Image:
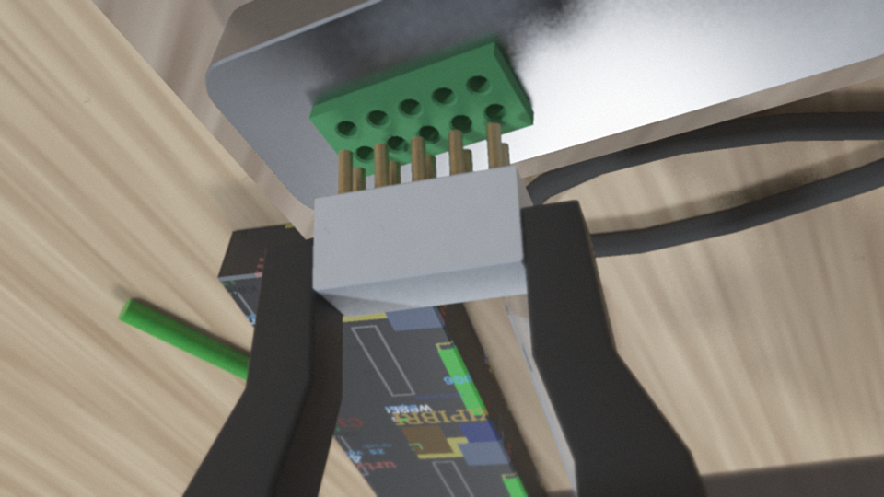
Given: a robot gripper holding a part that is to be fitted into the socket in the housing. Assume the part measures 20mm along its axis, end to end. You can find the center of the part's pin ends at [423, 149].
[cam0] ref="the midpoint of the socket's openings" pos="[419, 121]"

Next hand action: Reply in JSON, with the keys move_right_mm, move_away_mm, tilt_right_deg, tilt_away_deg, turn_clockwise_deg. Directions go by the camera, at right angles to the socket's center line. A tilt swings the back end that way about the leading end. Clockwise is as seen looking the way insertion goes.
{"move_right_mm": -1.1, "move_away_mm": -1.4, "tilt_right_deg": -10, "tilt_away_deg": -15, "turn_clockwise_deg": -12}
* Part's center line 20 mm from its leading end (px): [428, 288]
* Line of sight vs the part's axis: 60 degrees
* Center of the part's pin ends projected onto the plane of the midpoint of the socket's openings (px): [426, 130]
